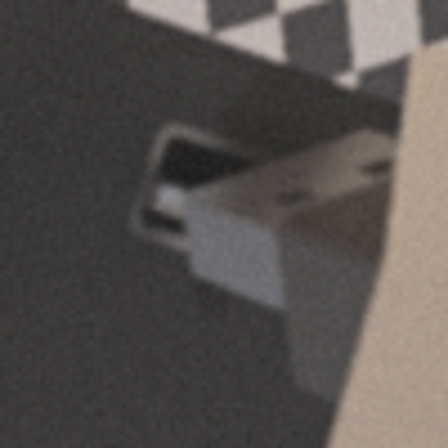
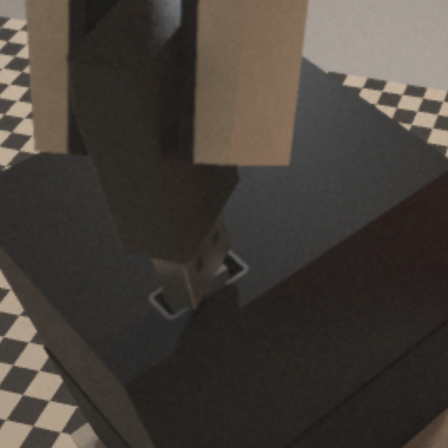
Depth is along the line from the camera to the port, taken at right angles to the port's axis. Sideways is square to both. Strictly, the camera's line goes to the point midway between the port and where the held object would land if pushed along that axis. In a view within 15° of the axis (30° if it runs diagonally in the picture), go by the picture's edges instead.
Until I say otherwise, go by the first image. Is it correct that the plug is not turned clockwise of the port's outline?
Yes

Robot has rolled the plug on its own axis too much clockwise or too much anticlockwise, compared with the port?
anticlockwise

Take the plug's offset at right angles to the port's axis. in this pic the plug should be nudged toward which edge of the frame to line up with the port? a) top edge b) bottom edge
b

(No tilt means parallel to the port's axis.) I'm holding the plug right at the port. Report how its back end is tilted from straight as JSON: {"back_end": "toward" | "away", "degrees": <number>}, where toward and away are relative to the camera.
{"back_end": "toward", "degrees": 2}

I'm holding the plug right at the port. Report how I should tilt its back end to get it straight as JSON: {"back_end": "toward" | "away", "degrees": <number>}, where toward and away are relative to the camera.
{"back_end": "away", "degrees": 2}

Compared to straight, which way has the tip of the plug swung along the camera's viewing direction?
Away from the camera
